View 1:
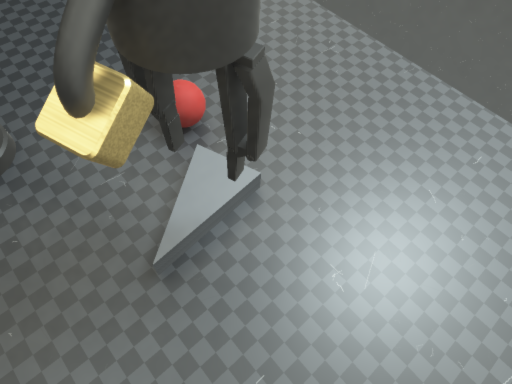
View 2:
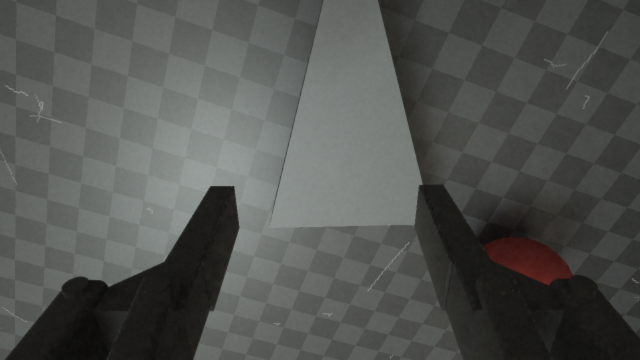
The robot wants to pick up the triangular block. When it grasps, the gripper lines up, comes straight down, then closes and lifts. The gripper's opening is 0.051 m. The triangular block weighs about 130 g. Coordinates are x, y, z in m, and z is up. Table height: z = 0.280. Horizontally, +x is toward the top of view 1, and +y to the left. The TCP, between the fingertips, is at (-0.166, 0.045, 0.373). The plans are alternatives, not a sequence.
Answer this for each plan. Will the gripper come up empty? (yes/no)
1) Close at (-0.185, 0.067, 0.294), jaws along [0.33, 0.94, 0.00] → no
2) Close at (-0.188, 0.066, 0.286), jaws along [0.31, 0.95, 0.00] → no
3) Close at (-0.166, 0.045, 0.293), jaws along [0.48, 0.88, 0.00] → yes
